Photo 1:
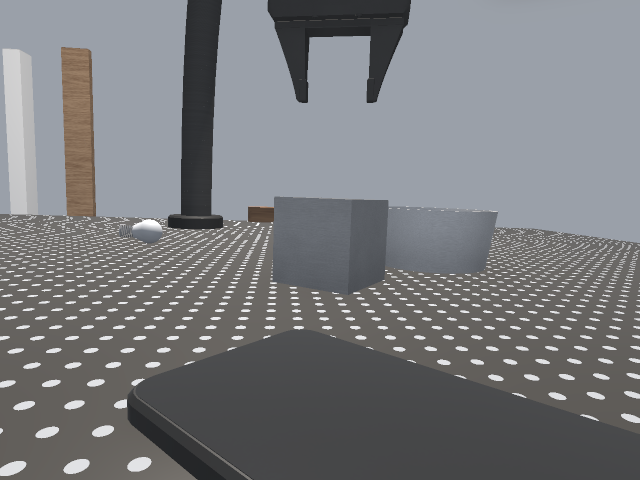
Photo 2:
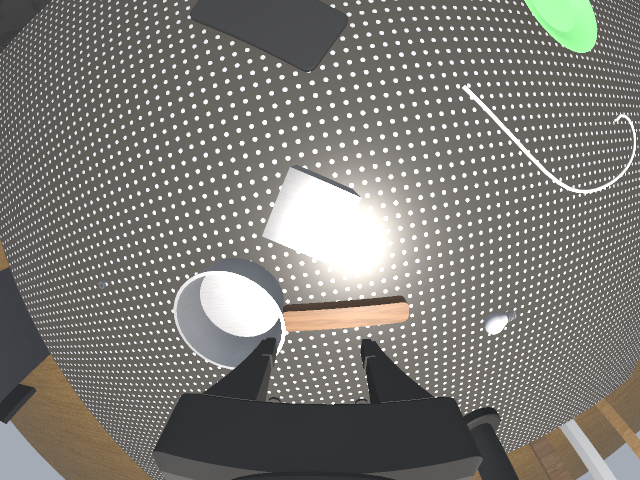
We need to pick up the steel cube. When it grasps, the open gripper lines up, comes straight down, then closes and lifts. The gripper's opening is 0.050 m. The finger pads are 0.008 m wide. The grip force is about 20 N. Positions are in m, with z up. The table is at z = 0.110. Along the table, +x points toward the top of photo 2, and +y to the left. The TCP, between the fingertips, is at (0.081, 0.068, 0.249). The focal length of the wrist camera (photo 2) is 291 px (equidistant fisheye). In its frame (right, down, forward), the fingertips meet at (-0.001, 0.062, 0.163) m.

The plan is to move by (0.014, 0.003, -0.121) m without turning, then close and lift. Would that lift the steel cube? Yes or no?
No

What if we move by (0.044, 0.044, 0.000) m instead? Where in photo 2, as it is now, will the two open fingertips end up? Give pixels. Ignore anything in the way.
(195, 275) and (283, 278)

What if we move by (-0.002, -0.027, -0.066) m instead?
(322, 297) and (384, 297)

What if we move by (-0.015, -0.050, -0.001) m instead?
(359, 362) and (434, 357)

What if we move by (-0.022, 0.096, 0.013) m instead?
(140, 367) and (204, 379)

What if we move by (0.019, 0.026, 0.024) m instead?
(218, 340) and (317, 345)

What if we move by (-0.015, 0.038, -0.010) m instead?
(224, 349) and (298, 354)

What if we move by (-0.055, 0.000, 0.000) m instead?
(283, 404) and (354, 405)

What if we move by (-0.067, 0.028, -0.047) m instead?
(257, 372) and (315, 374)
